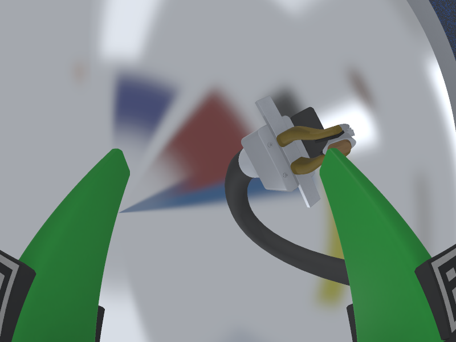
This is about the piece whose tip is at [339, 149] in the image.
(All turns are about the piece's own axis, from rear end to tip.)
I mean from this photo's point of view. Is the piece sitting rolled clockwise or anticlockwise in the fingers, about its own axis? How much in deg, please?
clockwise, 4 degrees
